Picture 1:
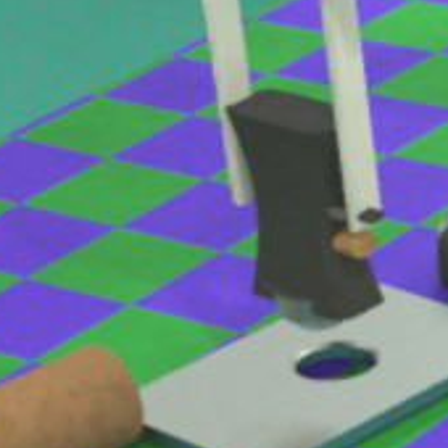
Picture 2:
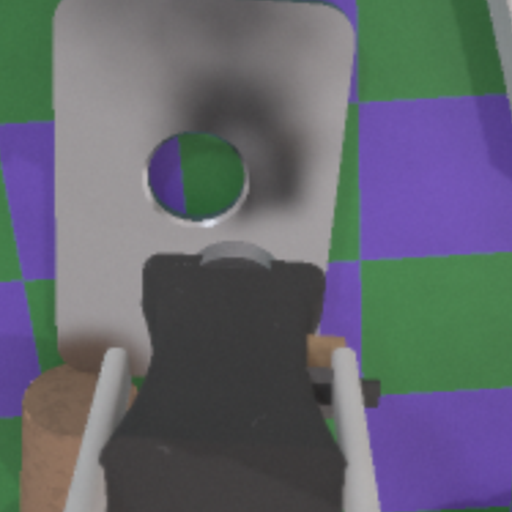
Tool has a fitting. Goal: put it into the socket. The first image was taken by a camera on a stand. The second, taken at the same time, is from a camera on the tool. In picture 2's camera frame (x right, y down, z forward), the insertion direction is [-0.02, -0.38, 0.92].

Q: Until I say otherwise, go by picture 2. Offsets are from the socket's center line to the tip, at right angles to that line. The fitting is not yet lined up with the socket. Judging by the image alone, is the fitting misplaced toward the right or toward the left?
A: Toward the right
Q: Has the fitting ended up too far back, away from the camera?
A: Yes
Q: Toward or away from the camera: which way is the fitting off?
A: Away from the camera
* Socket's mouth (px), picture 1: (335, 360)
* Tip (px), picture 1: (320, 320)
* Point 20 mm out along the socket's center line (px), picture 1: (327, 285)
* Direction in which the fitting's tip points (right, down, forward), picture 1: [0.10, 0.87, 0.49]
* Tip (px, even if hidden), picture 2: (234, 274)
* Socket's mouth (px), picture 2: (195, 180)
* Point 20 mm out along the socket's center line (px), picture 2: (190, 228)
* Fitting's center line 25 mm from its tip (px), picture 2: (229, 358)
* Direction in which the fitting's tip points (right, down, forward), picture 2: [0.00, -0.39, 0.92]
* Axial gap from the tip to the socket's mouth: 17.4 mm
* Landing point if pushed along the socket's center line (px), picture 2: (235, 229)
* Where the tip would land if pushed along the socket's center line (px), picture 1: (328, 386)
